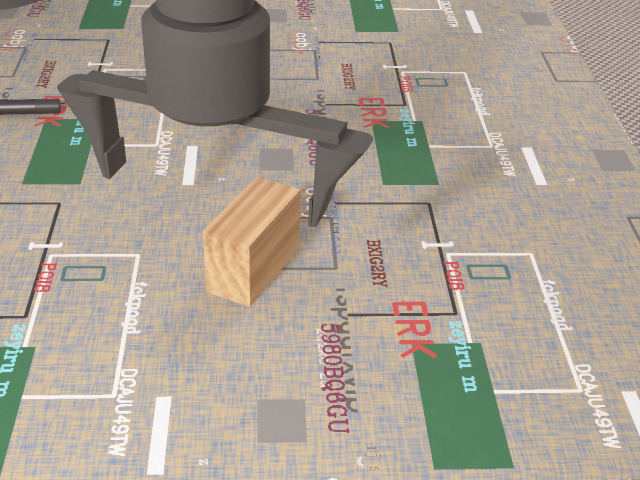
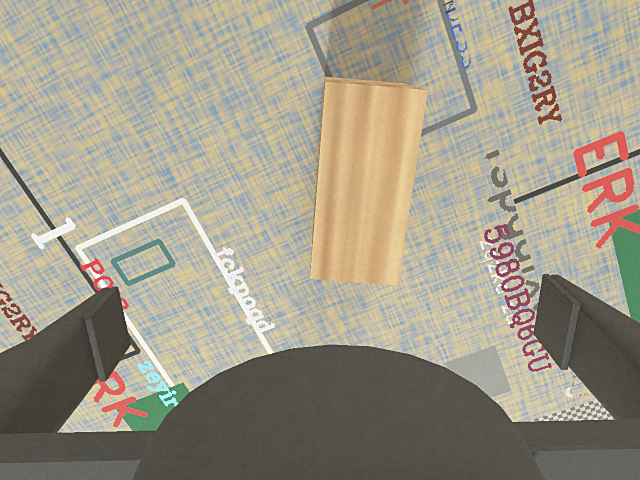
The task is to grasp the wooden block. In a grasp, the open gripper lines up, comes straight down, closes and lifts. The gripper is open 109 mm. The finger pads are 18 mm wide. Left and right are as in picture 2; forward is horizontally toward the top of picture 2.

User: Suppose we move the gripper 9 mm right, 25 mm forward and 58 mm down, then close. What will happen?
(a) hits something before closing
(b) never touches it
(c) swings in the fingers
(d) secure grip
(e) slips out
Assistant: d

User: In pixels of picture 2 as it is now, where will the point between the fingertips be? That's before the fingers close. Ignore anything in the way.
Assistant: [352, 168]

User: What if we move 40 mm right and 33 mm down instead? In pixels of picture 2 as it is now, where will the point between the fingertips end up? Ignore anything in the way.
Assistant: [449, 260]

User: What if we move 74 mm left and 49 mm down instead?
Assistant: [126, 241]

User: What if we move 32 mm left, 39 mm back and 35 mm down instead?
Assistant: [239, 355]

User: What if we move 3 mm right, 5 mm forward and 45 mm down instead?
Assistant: [336, 232]
